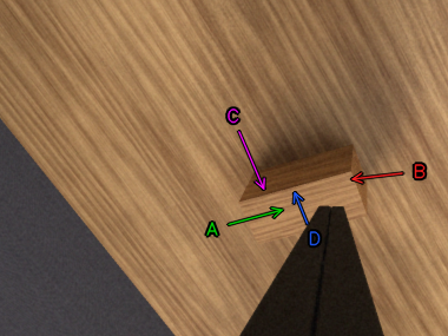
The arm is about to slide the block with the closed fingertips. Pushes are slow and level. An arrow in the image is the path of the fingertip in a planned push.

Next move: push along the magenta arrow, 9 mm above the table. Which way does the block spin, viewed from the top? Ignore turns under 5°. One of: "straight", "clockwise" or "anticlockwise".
anticlockwise
